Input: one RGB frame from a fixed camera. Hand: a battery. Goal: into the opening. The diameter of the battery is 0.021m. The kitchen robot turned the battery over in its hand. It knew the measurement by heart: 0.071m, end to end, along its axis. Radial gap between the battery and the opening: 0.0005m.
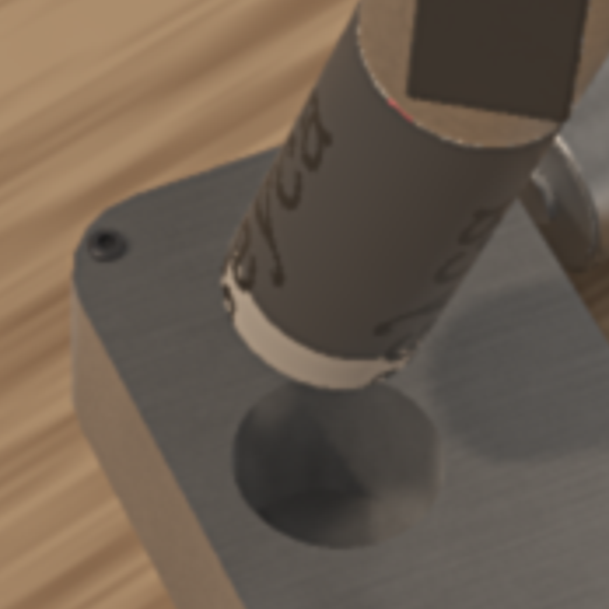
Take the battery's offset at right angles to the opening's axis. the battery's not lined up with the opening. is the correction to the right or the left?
to the right
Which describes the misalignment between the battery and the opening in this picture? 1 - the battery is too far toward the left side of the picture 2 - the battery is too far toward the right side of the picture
1
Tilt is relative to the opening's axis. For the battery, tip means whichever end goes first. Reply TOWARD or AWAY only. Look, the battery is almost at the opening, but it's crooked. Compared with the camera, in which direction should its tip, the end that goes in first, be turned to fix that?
TOWARD
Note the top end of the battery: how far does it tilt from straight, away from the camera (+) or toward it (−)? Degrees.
-6°
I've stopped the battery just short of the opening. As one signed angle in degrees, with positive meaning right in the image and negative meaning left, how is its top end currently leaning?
14°
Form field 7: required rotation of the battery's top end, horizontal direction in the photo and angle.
Left, 14°
